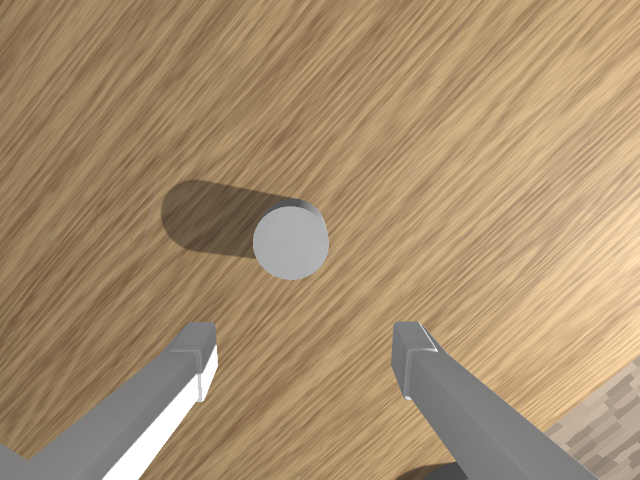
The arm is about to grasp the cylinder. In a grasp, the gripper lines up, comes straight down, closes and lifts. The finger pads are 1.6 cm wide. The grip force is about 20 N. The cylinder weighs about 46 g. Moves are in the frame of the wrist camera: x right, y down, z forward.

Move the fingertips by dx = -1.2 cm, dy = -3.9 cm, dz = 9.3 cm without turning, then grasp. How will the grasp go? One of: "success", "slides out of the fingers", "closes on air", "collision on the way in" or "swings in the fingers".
success
